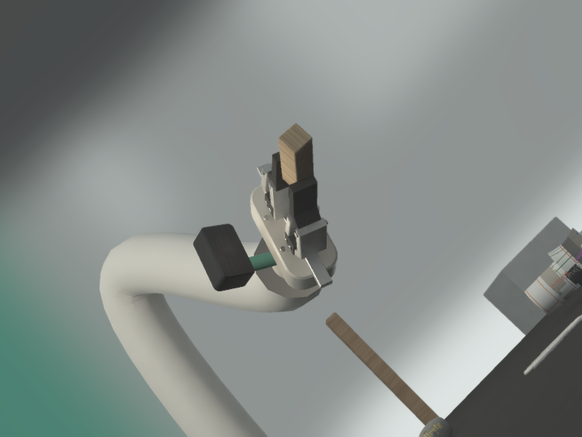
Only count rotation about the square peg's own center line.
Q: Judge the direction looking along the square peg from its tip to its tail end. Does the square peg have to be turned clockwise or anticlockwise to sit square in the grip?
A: Clockwise
